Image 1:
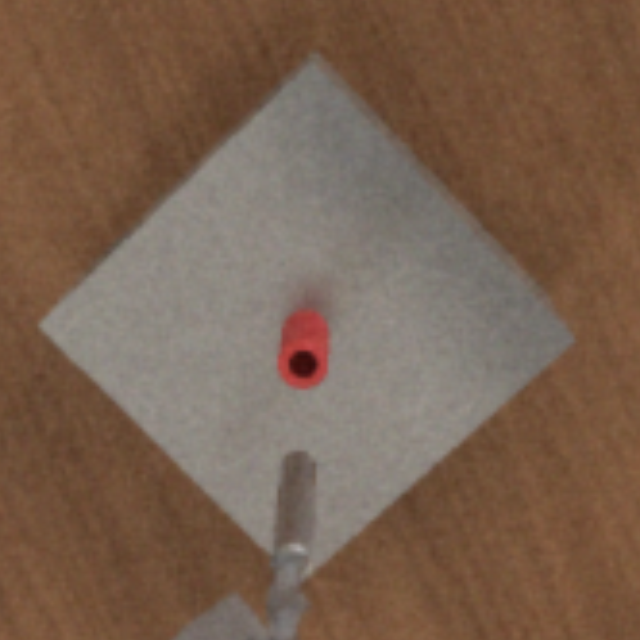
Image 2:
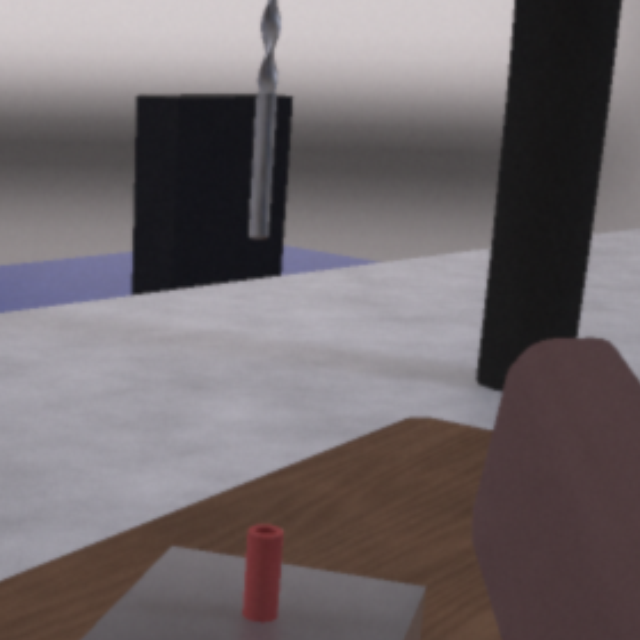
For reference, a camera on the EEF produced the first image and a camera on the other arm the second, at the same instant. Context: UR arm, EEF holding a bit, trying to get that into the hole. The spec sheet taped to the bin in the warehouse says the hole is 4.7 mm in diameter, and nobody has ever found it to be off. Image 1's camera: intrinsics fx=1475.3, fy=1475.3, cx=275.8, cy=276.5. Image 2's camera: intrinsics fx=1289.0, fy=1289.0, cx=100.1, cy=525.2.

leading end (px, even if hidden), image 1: x=298, y=465
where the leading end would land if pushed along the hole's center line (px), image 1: x=307, y=328

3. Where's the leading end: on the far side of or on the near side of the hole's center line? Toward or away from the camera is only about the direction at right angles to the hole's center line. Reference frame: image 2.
near side
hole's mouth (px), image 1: x=302, y=365
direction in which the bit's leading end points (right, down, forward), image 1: [0.04, -0.21, 0.98]
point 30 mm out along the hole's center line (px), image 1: x=298, y=421
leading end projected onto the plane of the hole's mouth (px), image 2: x=240, y=532
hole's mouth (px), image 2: x=265, y=530
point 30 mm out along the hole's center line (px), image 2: x=274, y=402
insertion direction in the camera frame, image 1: [0.04, -0.21, 0.98]
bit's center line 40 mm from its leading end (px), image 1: x=288, y=614
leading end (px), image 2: x=258, y=237

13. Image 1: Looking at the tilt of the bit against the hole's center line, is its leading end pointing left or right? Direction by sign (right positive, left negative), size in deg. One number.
0
